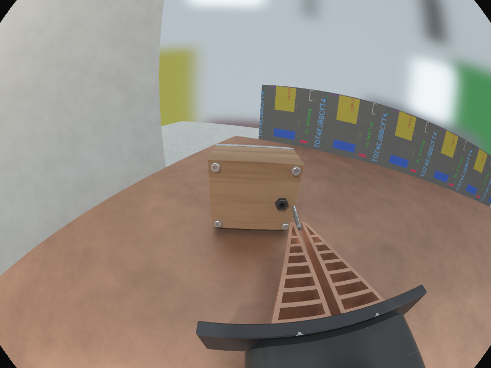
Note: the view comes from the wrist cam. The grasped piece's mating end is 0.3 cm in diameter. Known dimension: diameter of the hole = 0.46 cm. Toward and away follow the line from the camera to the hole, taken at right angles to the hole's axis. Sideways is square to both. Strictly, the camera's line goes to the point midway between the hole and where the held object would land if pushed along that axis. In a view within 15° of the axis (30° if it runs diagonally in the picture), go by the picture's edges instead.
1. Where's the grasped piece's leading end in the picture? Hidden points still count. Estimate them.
(293,206)
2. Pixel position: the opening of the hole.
(282,205)
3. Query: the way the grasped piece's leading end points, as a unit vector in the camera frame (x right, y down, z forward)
[0.03, -0.57, 0.82]
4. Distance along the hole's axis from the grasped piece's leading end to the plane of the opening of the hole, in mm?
0.3 mm
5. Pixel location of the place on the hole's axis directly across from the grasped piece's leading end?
(282,205)
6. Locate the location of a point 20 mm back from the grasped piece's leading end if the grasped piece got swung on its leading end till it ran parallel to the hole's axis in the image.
(299,223)
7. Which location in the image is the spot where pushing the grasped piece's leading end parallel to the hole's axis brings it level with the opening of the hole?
(293,206)
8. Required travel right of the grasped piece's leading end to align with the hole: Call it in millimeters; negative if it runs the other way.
-8.1
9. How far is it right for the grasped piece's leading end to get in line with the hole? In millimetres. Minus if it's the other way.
-8.1
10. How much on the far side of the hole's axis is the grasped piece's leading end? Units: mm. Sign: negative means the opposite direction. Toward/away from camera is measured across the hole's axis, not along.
4.4
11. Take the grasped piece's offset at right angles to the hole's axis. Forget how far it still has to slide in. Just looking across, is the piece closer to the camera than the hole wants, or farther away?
farther away
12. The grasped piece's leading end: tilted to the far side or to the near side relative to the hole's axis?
near side
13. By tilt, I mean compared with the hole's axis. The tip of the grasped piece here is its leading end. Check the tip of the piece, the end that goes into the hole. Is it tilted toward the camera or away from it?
Toward the camera
